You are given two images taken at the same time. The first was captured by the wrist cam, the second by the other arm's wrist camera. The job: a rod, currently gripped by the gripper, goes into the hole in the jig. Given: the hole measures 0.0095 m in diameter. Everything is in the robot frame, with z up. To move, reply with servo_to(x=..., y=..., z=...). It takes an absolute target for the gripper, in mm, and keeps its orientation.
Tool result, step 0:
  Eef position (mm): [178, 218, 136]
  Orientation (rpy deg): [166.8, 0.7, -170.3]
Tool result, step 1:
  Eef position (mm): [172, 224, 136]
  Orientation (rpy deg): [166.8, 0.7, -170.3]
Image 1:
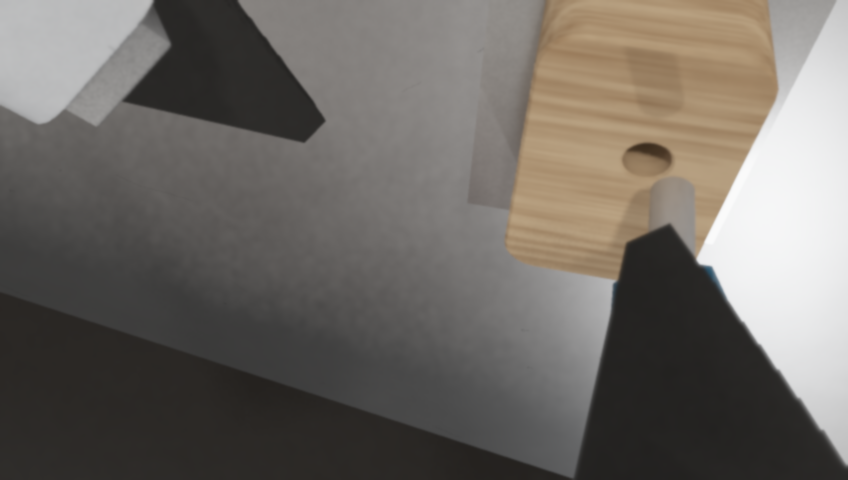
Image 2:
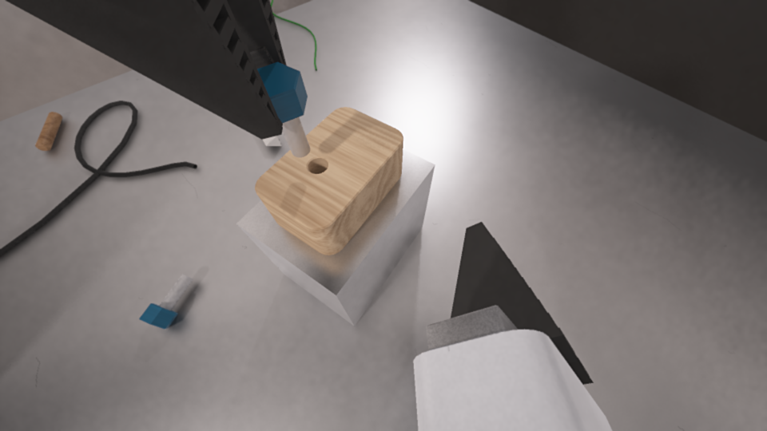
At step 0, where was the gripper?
[178, 218, 136]
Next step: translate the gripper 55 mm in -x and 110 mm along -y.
servo_to(x=117, y=114, z=136)
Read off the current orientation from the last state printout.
[166.8, 0.7, -170.3]
